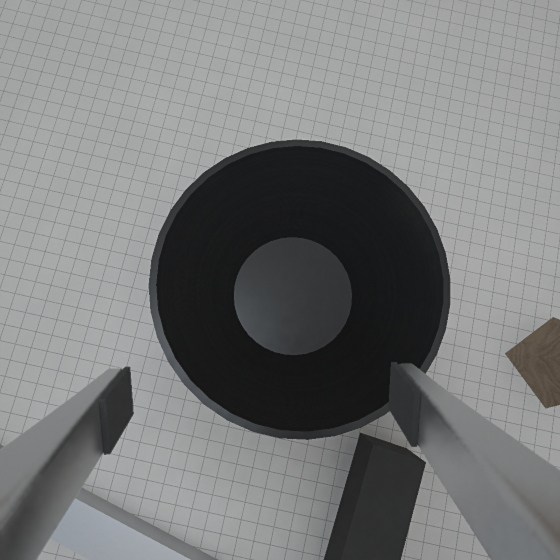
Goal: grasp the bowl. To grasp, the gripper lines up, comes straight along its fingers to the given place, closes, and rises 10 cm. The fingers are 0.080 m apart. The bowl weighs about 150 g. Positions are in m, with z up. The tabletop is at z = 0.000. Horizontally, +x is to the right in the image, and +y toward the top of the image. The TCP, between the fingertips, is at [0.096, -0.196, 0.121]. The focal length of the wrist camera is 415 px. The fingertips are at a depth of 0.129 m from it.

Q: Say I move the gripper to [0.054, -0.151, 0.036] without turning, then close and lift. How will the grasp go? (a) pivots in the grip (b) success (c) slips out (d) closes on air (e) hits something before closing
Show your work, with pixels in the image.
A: Open fingertips: [107, 282] and [260, 281]
Their height above the table: 0.036 m
Way in: clear.
The fingers overlap it by 0.029 m from their tips.
Width at the pads: 0.016 m
Once gripped, the pads press on it about 30° from head-on.
Weight: about 150 g
Center of mass: [296, 290]
That's more twist than the pads can resist.
Answer: a
